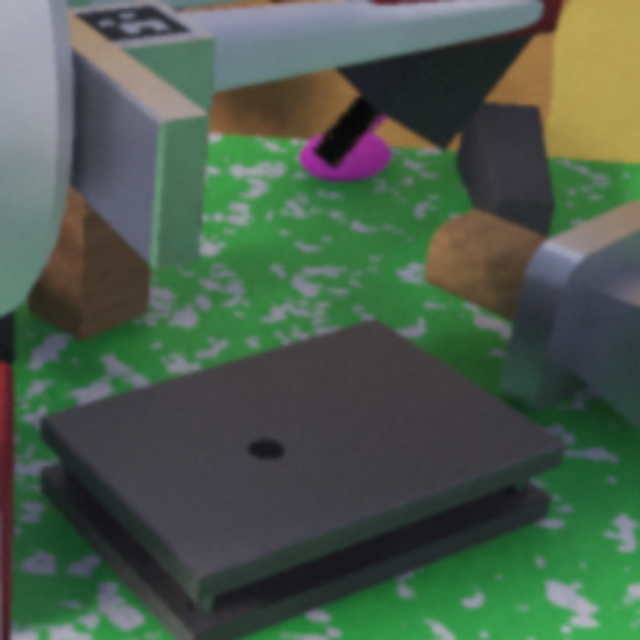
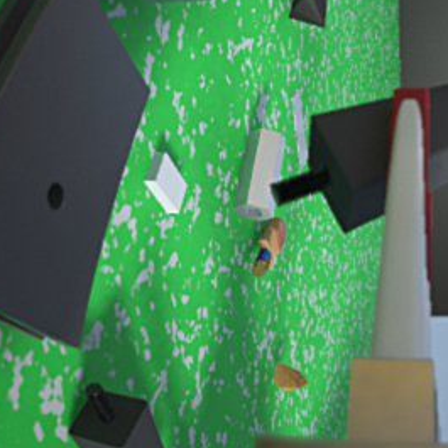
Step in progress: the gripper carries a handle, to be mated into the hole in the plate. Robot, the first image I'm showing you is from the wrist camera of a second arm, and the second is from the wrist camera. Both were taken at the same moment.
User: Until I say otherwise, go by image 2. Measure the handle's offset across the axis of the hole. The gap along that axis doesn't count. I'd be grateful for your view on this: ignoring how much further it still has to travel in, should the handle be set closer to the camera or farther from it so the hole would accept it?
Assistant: closer
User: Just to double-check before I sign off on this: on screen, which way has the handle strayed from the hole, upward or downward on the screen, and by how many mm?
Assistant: Upward, 4 mm
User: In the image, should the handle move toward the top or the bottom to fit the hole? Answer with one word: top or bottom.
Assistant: bottom
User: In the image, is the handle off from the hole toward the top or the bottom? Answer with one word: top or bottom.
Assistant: top
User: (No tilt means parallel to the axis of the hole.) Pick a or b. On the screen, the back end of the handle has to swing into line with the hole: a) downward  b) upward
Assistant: a
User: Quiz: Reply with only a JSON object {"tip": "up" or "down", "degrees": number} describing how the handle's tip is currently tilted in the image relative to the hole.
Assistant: {"tip": "down", "degrees": 21}
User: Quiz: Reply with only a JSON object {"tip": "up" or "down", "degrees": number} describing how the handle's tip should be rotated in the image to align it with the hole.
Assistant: {"tip": "up", "degrees": 21}
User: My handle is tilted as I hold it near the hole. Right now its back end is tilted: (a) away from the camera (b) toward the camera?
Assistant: a
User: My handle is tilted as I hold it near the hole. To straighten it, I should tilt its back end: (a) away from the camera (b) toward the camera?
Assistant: b
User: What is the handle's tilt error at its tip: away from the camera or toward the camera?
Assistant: The tip is off by 28° toward the camera.
